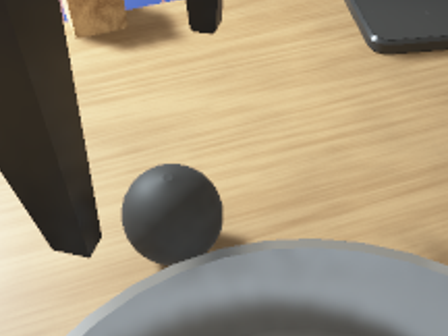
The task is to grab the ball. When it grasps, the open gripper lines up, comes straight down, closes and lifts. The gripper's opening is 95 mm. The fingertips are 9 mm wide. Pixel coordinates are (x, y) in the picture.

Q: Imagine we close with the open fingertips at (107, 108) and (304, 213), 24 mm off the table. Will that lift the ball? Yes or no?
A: No
